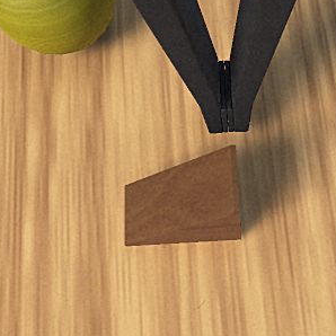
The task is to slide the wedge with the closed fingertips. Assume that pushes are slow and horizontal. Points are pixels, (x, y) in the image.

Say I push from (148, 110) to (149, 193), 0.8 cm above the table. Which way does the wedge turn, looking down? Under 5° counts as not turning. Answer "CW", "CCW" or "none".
CCW
